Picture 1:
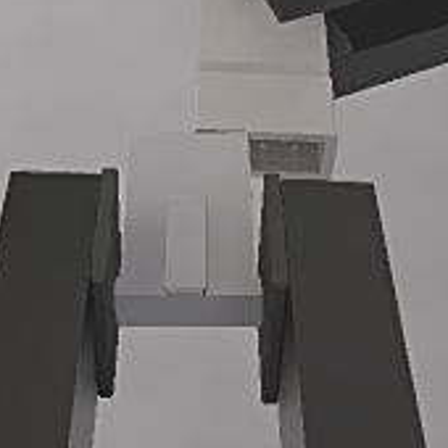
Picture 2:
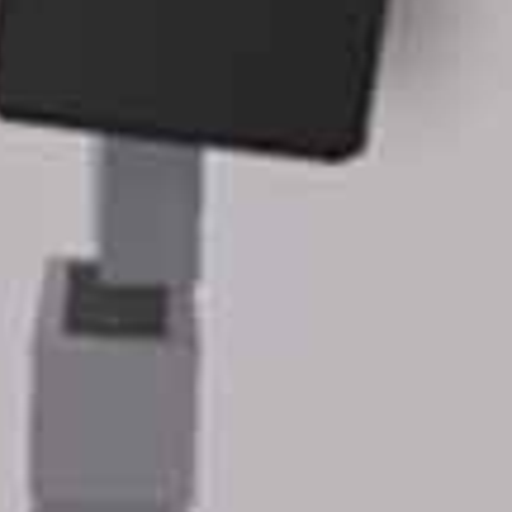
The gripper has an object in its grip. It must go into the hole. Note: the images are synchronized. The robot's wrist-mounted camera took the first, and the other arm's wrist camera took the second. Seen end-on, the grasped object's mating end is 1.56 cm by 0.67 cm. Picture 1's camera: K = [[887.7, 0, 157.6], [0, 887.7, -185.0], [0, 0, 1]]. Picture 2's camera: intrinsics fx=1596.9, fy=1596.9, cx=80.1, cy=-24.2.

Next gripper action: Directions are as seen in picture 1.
Twist the object 5° clockwise, as seen from its tail end. Shift the object 9.9 mm to the right and 2.0 mm further from the camera. Then guide it straight in.
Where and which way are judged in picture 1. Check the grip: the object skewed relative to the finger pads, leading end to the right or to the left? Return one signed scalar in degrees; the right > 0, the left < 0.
0
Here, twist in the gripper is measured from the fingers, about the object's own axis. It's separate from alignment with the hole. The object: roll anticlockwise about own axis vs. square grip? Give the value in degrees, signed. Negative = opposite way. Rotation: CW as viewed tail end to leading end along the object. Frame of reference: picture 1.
5
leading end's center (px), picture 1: (190, 146)
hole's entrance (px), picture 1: (264, 155)
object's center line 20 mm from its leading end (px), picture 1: (188, 297)
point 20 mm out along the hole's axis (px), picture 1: (270, 305)
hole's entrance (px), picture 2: (117, 298)
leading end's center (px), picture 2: (141, 251)
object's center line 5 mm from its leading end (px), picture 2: (142, 183)
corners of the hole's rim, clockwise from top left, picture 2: (68, 261), (167, 264), (173, 340), (58, 336)
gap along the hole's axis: 0.3 mm
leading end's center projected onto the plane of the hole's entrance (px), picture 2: (141, 255)
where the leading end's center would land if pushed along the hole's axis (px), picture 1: (191, 144)
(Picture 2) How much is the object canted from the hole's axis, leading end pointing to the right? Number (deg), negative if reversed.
1
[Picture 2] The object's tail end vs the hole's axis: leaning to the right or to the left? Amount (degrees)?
left, 1°
